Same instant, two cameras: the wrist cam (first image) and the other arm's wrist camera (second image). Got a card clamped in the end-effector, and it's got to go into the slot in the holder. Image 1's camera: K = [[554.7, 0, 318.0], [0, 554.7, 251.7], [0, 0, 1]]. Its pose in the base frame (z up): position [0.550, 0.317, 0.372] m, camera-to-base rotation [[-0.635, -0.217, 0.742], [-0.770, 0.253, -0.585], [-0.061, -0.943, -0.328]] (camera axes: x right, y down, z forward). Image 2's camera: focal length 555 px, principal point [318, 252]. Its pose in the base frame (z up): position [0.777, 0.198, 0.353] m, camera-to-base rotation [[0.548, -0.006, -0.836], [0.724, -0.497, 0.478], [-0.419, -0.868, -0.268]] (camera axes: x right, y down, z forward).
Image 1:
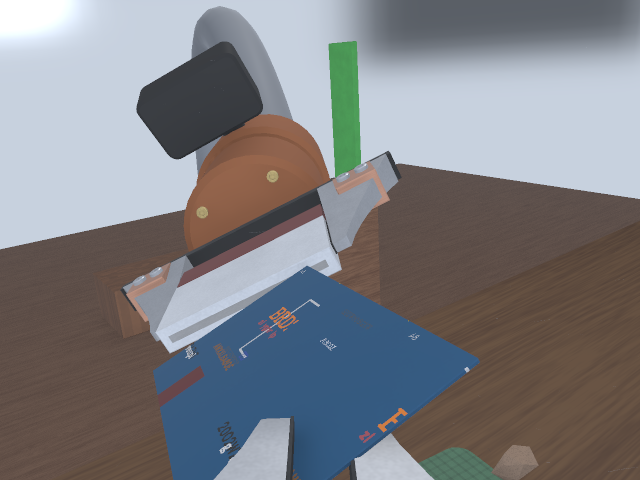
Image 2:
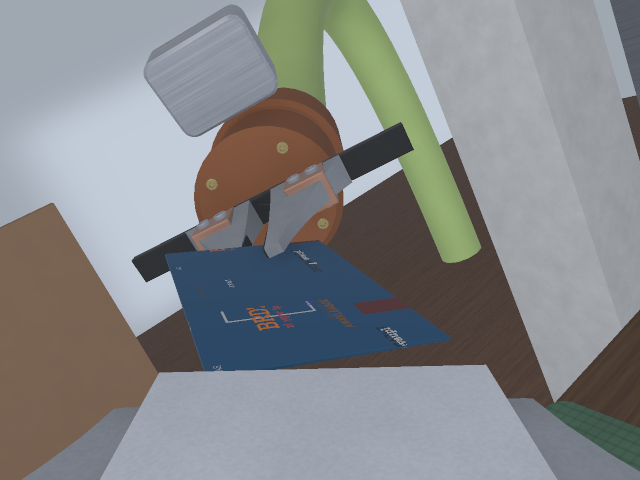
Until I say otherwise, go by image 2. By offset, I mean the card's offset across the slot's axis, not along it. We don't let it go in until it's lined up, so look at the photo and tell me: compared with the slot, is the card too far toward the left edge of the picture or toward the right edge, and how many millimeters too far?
Toward the right edge, 3.3 mm
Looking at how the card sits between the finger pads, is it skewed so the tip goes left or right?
right
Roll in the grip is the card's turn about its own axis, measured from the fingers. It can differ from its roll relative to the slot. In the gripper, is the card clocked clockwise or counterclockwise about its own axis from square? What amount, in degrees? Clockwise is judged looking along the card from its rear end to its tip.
29 degrees counterclockwise
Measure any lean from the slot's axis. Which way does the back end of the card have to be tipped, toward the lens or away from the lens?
Away from the lens
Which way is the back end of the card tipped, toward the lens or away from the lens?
Toward the lens
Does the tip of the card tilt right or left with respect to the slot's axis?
right
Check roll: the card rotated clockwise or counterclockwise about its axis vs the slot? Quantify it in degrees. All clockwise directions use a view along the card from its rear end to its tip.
2 degrees counterclockwise
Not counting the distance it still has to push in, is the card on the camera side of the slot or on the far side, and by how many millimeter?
On the camera side, 1.2 mm.
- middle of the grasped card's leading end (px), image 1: [233, 317]
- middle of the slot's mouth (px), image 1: [247, 302]
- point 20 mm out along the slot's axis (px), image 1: [242, 332]
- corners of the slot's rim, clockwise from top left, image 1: [168, 336], [325, 259], [329, 266], [172, 343]
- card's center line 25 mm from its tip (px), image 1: [253, 343]
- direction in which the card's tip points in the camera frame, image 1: [-0.34, -0.15, 0.93]
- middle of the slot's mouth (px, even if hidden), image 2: [322, 387]
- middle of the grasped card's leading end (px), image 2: [338, 357]
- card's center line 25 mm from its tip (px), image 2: [300, 312]
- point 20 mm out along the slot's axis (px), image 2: [321, 342]
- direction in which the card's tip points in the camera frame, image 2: [0.34, 0.27, -0.90]
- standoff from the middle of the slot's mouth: 9.7 mm
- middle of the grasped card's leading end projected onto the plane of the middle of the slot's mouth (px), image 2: [340, 381]
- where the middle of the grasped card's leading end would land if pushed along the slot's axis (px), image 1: [236, 303]
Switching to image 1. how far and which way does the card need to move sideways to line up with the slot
3.4 mm right
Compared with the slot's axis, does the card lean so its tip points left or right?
left
